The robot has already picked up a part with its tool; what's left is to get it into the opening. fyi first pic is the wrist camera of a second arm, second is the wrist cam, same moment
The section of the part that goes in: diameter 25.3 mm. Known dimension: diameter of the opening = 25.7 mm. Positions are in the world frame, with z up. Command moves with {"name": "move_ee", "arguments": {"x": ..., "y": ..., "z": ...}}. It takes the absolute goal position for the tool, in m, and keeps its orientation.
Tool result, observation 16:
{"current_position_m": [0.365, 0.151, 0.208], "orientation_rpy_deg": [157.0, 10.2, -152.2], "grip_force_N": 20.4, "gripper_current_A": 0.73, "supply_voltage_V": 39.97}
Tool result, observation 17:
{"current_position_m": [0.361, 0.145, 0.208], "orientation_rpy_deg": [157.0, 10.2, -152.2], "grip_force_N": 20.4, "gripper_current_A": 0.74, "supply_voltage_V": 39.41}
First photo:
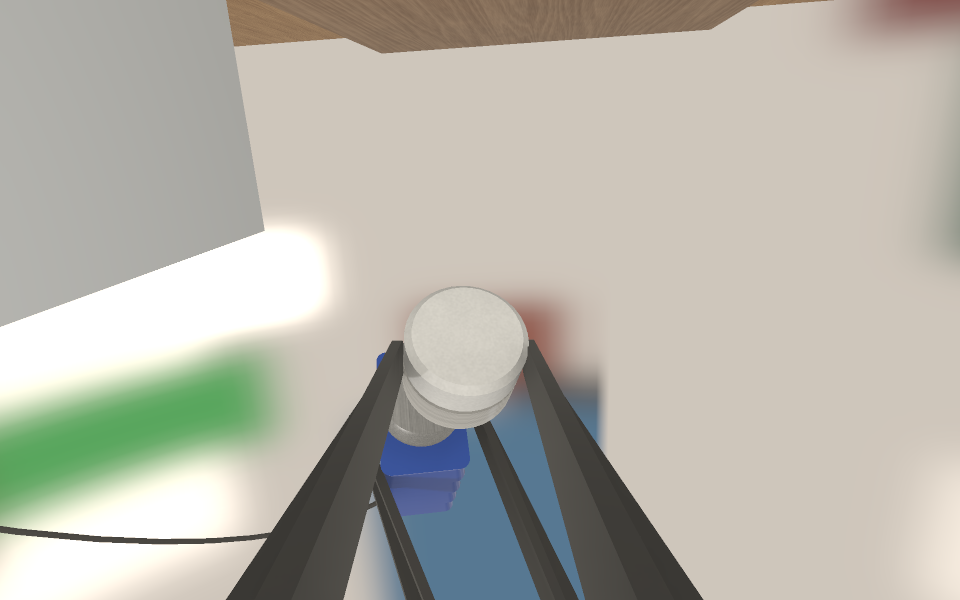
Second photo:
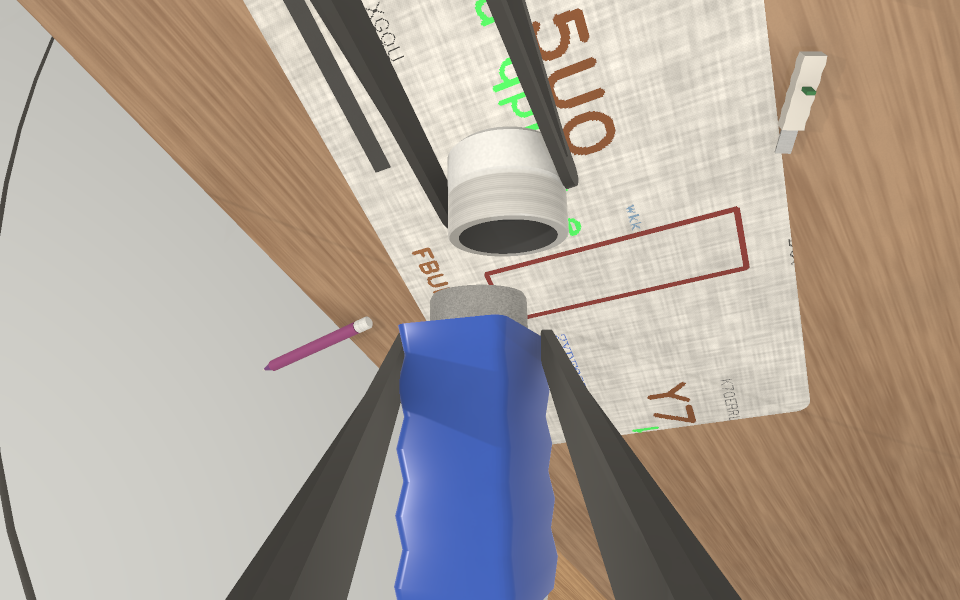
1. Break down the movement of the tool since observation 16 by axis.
[-0.004, -0.006, 0.000]

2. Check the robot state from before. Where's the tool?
[0.361, 0.145, 0.208]
